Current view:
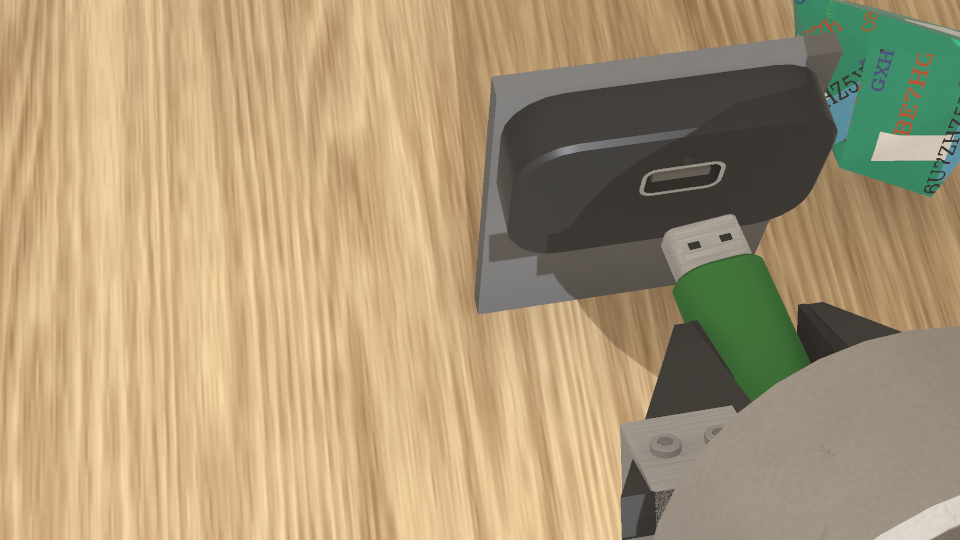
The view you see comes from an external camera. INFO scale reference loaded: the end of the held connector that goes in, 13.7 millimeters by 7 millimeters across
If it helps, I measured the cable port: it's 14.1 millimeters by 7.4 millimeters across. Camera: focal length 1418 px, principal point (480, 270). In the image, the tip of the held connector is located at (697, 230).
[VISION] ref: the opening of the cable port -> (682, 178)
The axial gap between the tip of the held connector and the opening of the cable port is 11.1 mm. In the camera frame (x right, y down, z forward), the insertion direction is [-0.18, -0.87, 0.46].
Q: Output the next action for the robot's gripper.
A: Tilt the held connector's rear end 6° left, pivoting on its leading end. Then push it straight in.
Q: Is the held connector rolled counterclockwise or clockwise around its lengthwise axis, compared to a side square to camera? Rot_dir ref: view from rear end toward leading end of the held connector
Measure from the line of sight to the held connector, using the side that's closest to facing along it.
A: Clockwise
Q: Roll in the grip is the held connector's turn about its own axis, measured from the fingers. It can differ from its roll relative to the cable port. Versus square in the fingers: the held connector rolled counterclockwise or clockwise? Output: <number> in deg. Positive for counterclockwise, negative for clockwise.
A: 0
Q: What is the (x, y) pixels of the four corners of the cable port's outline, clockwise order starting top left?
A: (648, 173), (723, 162), (715, 184), (642, 194)
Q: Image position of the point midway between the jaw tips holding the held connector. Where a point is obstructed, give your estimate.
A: (747, 340)
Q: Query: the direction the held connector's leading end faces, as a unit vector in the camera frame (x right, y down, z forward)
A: [-0.29, -0.84, 0.45]
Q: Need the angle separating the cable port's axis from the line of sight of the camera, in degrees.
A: 61°
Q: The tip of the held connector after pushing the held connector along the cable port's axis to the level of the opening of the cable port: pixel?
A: (682, 178)
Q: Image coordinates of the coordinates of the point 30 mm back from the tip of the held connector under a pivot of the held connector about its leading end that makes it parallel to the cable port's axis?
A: (742, 381)
